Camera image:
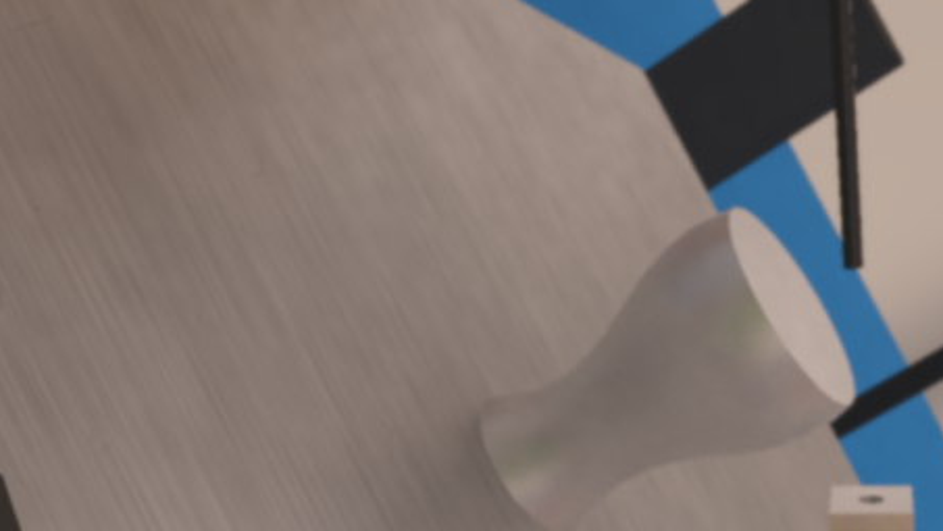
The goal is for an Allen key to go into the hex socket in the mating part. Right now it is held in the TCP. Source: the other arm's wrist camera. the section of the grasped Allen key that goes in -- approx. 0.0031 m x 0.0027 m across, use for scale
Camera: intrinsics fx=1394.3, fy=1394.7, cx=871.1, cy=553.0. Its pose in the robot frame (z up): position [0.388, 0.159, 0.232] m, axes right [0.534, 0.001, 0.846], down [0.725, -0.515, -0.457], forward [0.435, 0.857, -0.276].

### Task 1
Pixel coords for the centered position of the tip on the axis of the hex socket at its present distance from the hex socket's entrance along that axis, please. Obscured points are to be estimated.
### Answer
(871, 313)

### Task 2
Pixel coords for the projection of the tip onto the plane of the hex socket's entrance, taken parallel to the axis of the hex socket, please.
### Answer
(854, 426)

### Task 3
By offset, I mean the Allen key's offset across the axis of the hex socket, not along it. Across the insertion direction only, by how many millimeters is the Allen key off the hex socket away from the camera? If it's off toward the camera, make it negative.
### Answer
+32.3 mm

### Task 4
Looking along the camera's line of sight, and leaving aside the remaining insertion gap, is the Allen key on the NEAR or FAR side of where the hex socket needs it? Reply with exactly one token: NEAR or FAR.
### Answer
FAR

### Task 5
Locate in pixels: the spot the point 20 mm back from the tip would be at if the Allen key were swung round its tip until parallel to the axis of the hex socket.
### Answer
(852, 111)

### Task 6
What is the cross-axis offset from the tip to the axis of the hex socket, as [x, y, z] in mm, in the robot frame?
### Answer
[-3.7, -31.7, 5.2]

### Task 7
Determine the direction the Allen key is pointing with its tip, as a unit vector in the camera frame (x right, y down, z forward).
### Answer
[0.05, 0.94, 0.34]

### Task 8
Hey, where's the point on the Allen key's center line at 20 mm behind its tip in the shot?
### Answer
(845, 111)

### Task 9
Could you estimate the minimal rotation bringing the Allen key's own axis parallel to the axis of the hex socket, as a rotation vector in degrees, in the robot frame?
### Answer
[1, 3, 0]

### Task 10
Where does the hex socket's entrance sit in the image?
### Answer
(871, 499)

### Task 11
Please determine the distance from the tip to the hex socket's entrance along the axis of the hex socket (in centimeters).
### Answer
2.19

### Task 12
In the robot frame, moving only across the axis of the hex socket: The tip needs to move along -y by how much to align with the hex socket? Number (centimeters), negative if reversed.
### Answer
3.17

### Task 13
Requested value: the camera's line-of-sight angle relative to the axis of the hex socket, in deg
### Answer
72

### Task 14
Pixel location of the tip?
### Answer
(853, 268)

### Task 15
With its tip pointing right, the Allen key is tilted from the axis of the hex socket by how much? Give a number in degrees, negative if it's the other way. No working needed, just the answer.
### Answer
3

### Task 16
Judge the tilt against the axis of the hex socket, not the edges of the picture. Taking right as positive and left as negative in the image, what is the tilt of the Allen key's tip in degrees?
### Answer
3°

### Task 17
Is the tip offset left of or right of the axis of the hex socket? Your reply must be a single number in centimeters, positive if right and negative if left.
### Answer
-0.22

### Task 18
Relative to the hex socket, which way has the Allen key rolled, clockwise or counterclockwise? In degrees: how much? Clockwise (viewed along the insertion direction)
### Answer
Hard to tell from this view: probably between 27° clockwise and 15° counterclockwise. A closer look or another angle would help.
